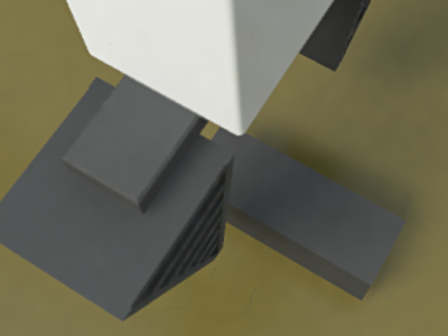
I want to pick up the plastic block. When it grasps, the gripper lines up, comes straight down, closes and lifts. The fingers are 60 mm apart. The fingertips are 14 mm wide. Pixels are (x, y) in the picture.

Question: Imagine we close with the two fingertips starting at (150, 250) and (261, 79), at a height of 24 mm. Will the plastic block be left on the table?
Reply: Yes.
